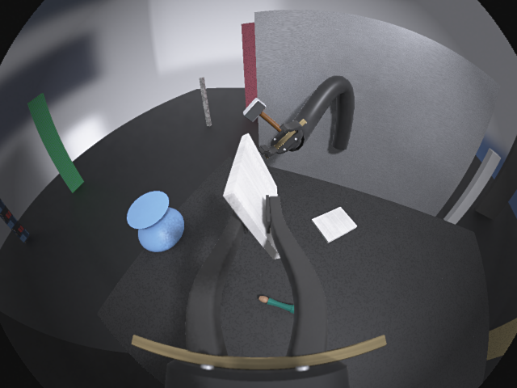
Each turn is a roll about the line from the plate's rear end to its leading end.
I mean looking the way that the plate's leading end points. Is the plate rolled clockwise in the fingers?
no

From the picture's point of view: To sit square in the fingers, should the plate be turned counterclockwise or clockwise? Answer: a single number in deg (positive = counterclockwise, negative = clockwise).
-24

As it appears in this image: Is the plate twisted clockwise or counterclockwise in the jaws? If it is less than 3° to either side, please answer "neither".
counterclockwise
